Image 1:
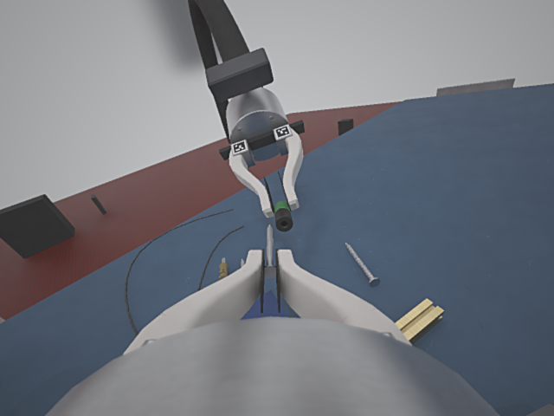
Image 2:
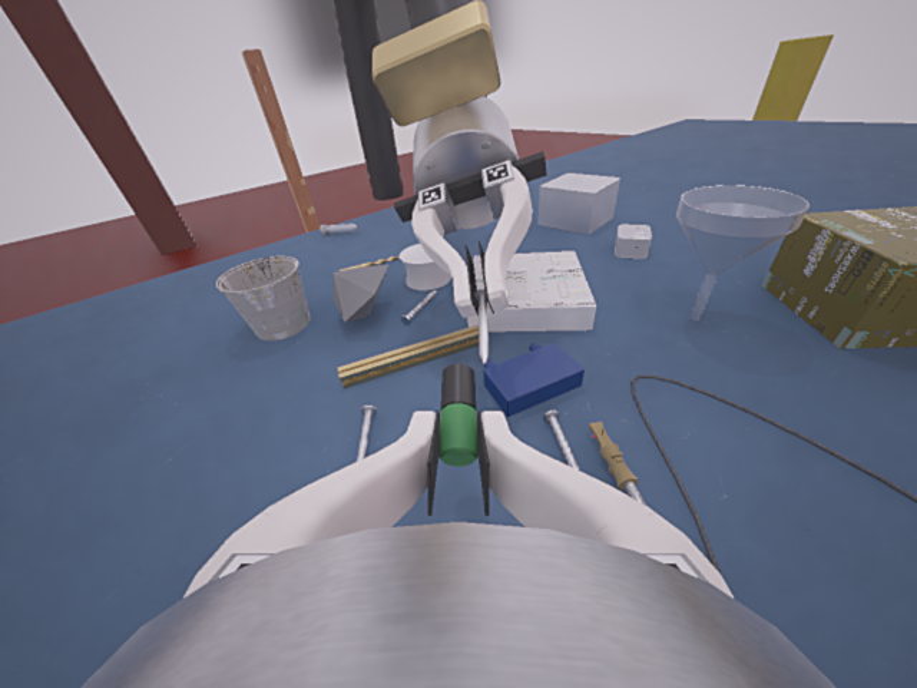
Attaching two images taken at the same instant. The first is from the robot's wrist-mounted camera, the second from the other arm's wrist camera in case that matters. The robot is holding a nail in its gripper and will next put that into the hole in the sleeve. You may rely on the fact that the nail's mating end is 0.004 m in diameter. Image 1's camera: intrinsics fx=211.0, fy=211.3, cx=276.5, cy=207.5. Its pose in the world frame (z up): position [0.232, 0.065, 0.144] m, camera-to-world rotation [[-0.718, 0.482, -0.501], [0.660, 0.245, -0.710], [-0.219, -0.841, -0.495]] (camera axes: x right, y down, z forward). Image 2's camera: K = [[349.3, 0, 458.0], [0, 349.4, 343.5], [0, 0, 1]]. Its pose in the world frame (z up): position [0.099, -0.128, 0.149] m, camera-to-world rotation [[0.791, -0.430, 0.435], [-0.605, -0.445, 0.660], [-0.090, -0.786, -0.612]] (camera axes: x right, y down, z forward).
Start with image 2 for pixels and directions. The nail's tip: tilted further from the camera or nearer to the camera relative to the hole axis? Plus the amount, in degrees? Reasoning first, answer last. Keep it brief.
Tip at (484, 364)
30 mm back along its center line: (483, 318)
If it were straight, that would be at (481, 312)
The difference has a component of 5.5 px further from the camera
At about 1.61 px/mm, that's 5.5 / 1.61 = 3.4 mm
Its tail end leans asin(3.4 / 30) = 7° that way, so its tip points nearer to the camera
So: 7° nearer

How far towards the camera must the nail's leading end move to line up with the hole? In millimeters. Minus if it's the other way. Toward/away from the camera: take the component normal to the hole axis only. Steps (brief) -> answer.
Image 2: tip at (484, 364), hole at (458, 373)
Image 1: tip at (269, 224), hole at (284, 224)
Let g be the gap along the axis, d the offset away from image 2's camera, and s the offset to the right in image 2
s ≈ 10.4 mm
In image 2 it looks 3.7 mm out along the axis: 0.79 g - 0.61 d + 0.03 s = 3.7
In image 1 it looks -1.4 mm out along the axis: 0.42 g + 0.9 d + 0.1 s = -1.4
Solving: g = 1.6 mm, d = -3.5 mm
So: -3.5

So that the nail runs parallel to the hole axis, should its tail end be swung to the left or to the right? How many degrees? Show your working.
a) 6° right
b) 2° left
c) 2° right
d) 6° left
Tip at (484, 364)
30 mm back along its center line: (483, 318)
If it were straight, that would be at (481, 312)
The difference has a component of 2.1 px to the right
At about 2.2 px/mm, that's 2.1 / 2.2 = 1.0 mm
Its tail end leans asin(1.0 / 30) = 2° that way, so its tip points to the left
So: b

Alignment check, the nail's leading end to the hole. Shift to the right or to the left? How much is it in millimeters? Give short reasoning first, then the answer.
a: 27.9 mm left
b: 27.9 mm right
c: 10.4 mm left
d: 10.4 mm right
Tip at (484, 364), hole at (458, 373)
Gap along the axis ≈ 1.6 mm
Pushed straight in, it lands at (484, 367)
Its miss has a component of 26.2 px to the right
Scale that way ≈ 2.53 px/mm
Offset = 26.2 / 2.53 = 10.4 mm
So: c

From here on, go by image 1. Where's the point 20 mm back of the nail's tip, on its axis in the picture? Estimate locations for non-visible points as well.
(269, 240)

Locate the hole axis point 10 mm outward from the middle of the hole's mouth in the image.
(285, 230)

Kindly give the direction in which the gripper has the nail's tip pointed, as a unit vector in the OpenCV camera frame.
[-0.04, -0.45, 0.89]

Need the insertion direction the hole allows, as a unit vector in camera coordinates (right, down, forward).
[-0.04, -0.35, 0.94]

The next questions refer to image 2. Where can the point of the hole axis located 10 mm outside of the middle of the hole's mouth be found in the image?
(458, 354)

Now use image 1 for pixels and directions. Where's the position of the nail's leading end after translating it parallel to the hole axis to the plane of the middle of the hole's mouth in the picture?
(269, 223)
